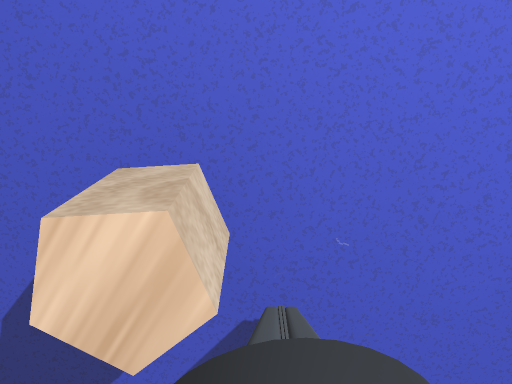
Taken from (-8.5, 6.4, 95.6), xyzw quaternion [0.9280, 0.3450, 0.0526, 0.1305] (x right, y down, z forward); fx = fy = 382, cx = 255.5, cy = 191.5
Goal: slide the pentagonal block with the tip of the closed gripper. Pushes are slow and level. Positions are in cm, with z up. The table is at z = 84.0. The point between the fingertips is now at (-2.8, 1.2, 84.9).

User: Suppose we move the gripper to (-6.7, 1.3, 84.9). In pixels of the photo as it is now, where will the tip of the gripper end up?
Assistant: (187, 253)

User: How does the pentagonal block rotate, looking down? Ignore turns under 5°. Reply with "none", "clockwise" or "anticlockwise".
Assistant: none
